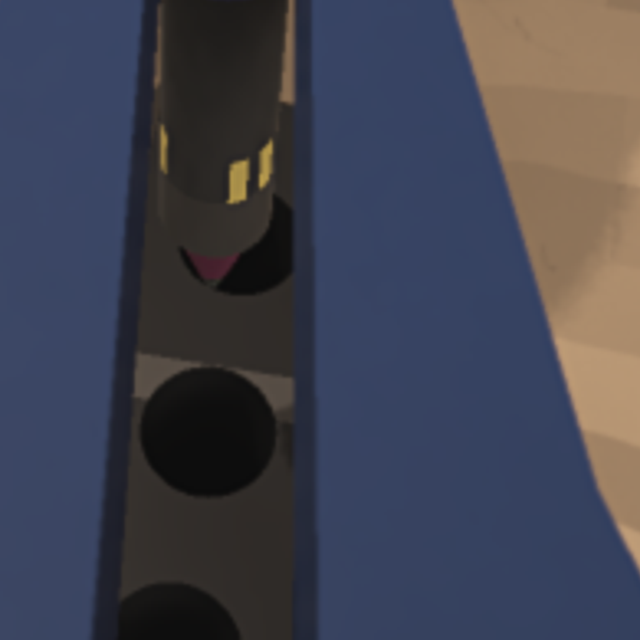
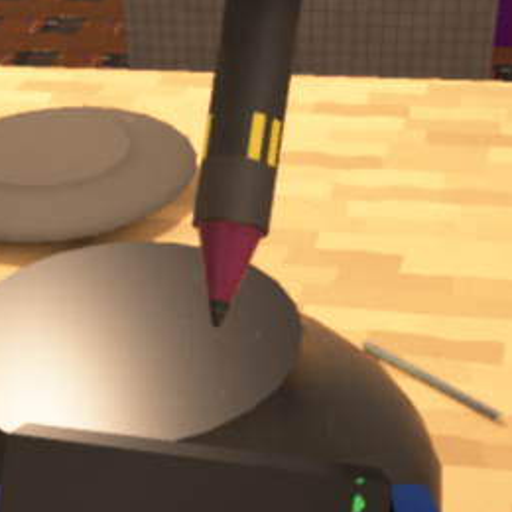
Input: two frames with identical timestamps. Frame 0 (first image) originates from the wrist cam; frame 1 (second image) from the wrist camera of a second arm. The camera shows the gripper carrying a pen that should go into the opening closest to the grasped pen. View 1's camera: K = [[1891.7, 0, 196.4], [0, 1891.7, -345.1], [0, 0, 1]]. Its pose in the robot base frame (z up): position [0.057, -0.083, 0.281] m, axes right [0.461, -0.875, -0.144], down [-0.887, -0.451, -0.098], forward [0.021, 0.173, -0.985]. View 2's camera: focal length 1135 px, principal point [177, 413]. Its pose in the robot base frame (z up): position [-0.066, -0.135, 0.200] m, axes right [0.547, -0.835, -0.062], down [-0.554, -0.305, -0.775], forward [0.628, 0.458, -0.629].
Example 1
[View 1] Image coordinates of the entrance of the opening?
[208, 430]
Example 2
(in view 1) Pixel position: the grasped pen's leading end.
[211, 283]
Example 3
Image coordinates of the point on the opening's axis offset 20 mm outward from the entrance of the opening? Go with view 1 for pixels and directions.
[212, 296]
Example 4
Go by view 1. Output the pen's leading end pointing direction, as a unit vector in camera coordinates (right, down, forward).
[-0.02, 0.76, 0.65]
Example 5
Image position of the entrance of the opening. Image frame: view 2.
[197, 457]
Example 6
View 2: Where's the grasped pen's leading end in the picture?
[216, 325]
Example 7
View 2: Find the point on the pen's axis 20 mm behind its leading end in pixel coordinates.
[242, 143]
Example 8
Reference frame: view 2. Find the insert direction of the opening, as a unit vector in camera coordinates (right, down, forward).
[-0.14, 0.99, -0.07]
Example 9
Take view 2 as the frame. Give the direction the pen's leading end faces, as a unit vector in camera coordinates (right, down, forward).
[-0.15, 0.99, -0.06]
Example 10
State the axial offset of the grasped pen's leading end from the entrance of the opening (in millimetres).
14
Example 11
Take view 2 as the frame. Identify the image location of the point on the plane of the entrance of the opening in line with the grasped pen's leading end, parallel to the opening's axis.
[197, 458]
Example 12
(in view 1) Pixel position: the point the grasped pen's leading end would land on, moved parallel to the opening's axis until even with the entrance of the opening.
[208, 377]
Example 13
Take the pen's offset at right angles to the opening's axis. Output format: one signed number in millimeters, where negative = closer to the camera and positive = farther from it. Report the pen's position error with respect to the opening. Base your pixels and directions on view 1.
5
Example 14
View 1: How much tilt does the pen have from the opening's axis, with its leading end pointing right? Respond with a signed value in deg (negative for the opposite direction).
0
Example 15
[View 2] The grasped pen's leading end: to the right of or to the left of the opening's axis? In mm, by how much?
0 mm
